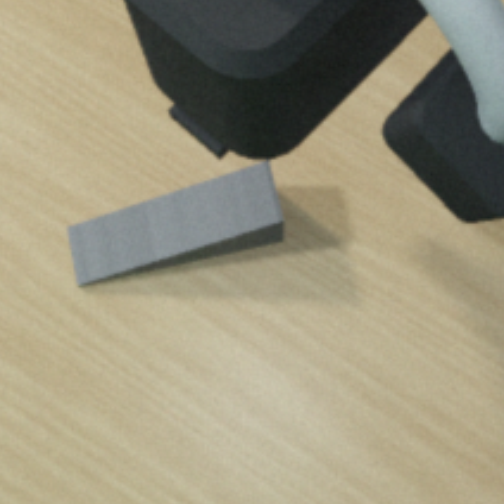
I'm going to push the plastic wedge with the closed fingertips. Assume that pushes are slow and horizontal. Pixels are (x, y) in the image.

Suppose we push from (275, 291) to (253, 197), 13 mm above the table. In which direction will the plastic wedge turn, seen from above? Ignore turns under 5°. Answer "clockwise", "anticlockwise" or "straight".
anticlockwise
